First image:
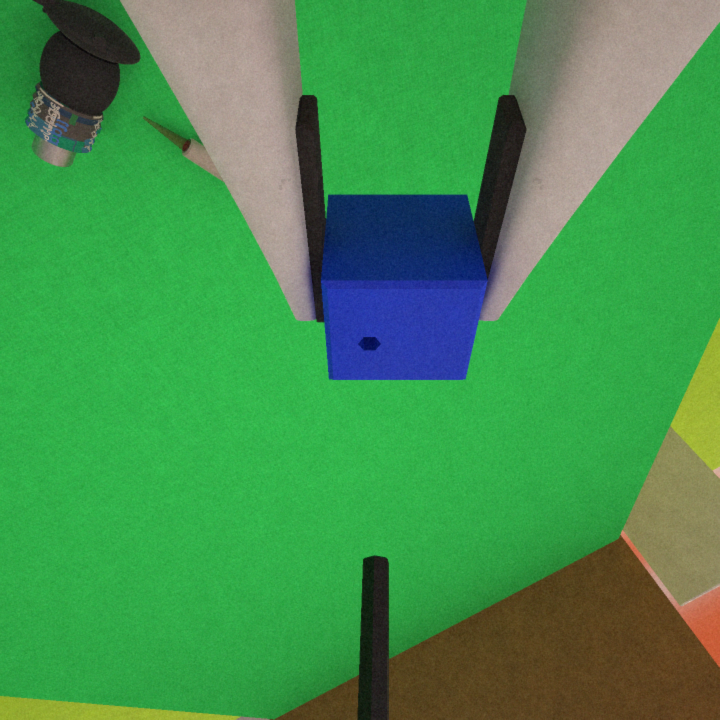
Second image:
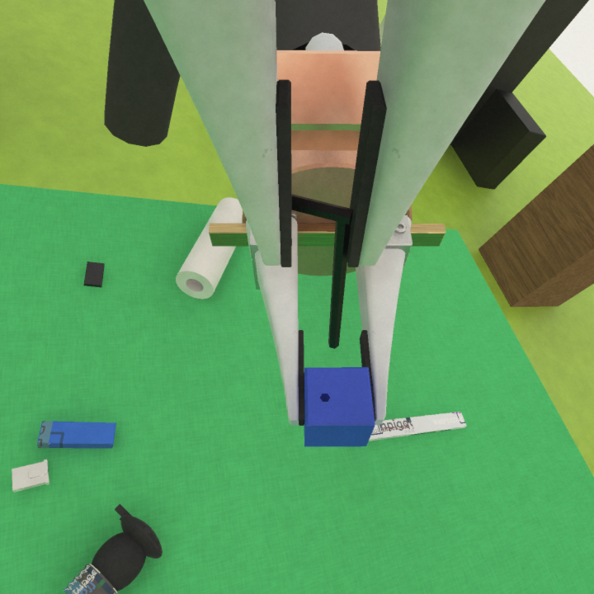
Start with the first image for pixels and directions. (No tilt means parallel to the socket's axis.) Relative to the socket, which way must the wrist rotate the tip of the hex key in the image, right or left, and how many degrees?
Left, 2 degrees
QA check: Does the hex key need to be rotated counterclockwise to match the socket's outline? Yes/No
Yes
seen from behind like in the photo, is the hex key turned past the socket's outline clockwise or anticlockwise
clockwise
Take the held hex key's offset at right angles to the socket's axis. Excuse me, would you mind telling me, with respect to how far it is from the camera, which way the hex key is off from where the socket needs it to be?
Too near the camera
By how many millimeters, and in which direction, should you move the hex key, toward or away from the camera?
1.3 mm away from the camera
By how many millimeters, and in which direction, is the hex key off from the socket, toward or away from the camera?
1.3 mm toward the camera
